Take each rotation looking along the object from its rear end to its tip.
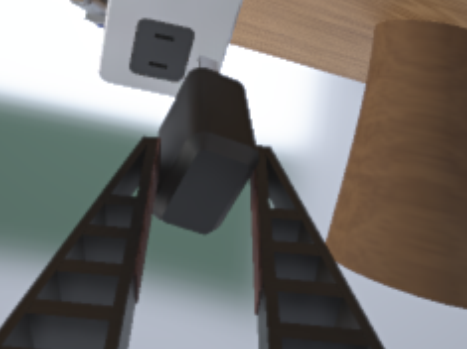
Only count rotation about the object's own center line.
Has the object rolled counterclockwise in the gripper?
No
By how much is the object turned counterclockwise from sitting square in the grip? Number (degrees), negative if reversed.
-21
